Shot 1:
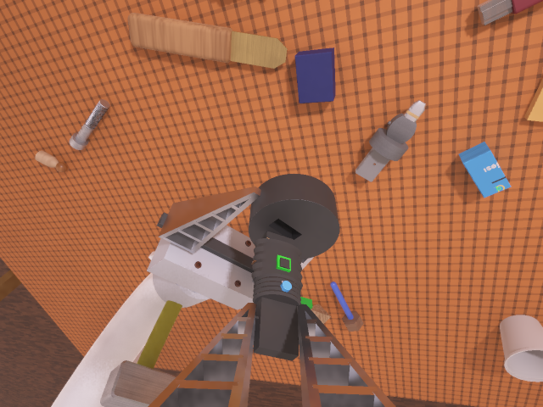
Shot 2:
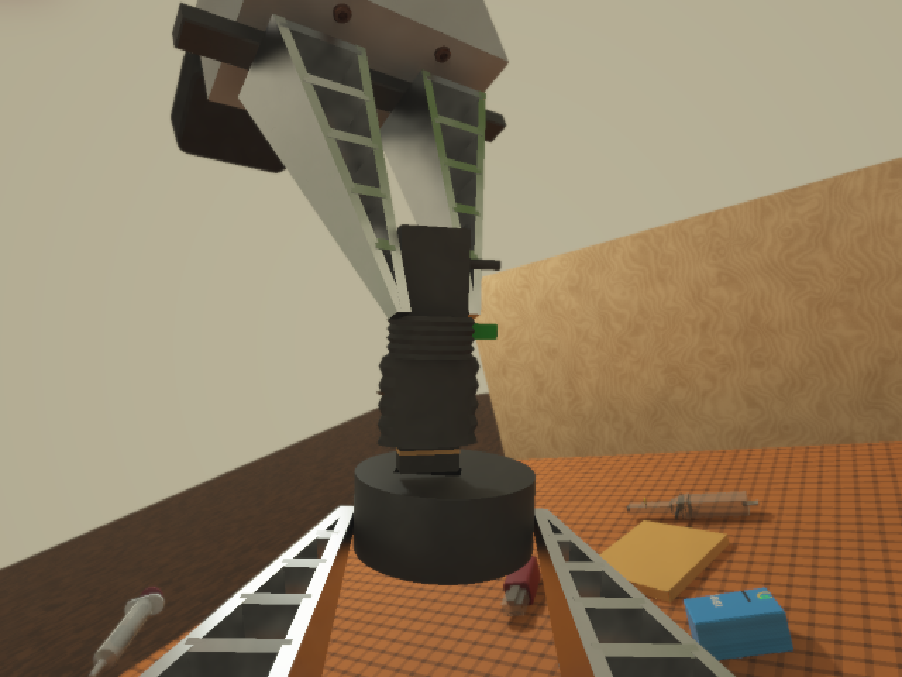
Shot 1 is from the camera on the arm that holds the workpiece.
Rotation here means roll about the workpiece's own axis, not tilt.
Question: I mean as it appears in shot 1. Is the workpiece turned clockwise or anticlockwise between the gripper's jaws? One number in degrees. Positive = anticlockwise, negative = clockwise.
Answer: -23.9

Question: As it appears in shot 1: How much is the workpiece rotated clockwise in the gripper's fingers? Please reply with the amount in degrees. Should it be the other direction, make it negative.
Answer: 23.9

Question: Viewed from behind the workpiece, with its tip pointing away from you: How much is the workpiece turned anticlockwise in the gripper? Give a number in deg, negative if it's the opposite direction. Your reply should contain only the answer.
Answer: -23.9

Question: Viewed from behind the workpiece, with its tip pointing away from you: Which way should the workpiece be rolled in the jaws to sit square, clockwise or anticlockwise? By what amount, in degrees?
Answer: 23.9° anticlockwise
